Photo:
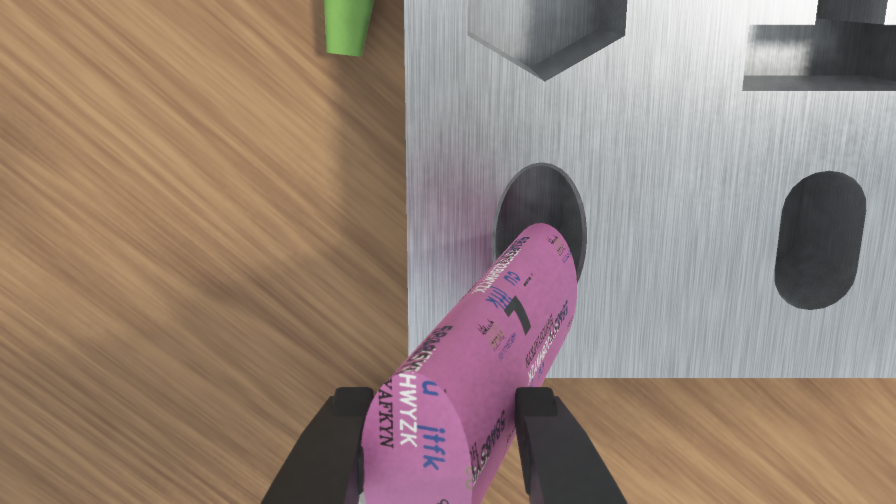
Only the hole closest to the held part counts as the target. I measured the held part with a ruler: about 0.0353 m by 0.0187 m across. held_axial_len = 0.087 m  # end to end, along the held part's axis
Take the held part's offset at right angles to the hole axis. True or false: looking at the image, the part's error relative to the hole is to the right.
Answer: False
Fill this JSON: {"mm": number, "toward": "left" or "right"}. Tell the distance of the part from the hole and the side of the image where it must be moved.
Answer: {"mm": 3.8, "toward": "right"}
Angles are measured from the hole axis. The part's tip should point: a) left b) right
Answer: a
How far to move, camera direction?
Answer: 11.0 mm toward the camera.
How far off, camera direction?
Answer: 11.0 mm too far from the camera.
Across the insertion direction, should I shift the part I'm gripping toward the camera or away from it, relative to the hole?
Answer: I should shift it toward the camera.
